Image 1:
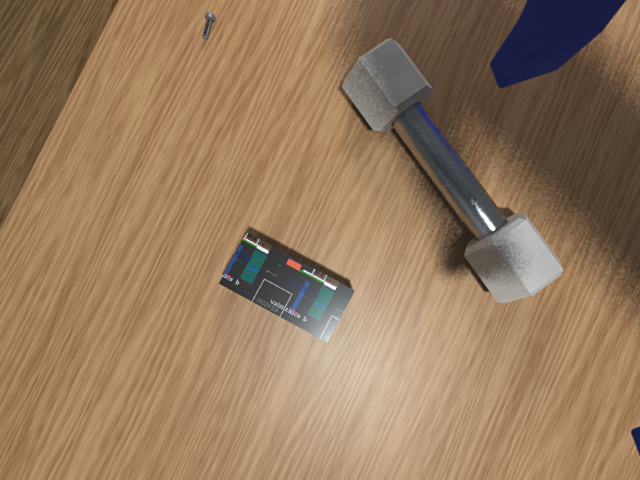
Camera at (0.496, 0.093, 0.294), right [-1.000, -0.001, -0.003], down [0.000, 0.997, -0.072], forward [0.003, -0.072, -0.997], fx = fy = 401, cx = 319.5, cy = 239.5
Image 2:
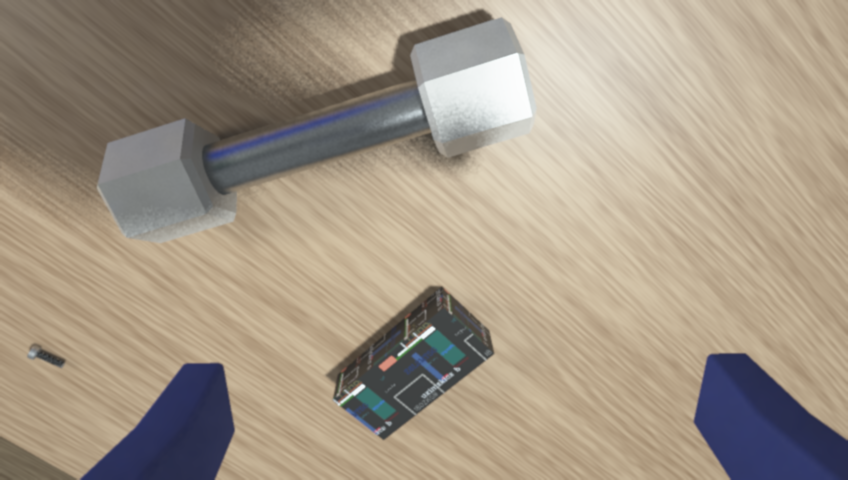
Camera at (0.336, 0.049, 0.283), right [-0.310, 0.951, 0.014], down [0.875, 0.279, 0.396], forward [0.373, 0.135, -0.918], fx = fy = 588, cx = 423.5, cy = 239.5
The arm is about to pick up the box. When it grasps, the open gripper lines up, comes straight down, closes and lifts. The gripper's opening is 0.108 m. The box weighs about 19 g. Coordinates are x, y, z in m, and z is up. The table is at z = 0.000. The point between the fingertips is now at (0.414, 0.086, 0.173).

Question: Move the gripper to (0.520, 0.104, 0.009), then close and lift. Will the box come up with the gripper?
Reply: Yes

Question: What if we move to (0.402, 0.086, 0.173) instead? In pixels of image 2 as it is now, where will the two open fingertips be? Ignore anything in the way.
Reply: (239, 357) and (725, 348)

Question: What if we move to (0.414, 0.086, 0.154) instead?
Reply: (251, 350) and (666, 342)
